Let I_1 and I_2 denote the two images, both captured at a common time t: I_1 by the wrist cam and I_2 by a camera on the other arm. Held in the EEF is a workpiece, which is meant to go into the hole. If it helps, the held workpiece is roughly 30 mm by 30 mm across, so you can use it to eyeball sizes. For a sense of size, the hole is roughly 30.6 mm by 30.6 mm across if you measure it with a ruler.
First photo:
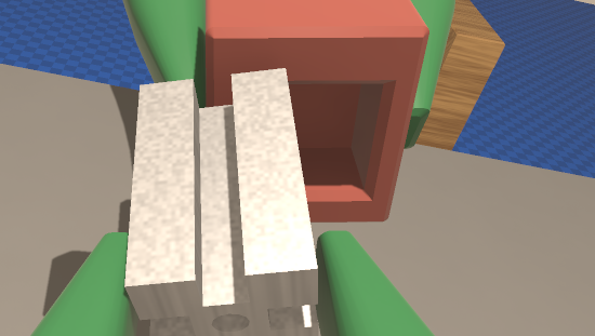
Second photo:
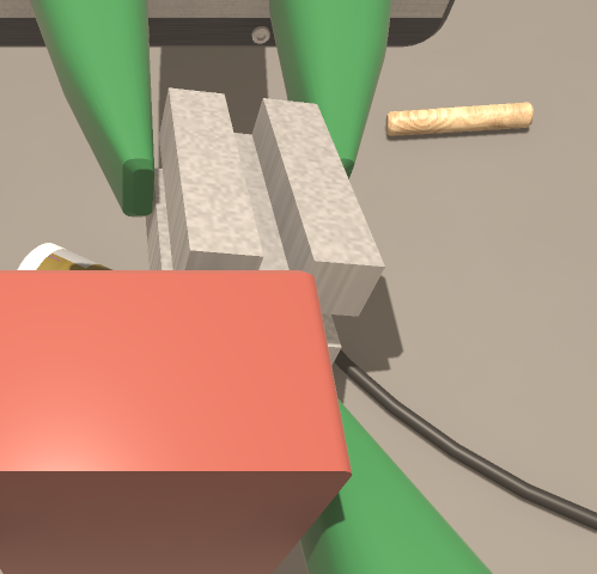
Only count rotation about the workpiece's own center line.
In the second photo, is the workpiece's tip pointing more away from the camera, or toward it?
toward
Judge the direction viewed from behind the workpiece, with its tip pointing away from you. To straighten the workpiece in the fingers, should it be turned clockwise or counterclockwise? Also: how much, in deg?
clockwise, 7°
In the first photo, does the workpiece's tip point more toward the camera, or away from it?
away
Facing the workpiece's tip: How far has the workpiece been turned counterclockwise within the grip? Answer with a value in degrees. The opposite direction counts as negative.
-7
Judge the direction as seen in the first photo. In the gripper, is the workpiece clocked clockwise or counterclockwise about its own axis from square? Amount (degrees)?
counterclockwise, 7°
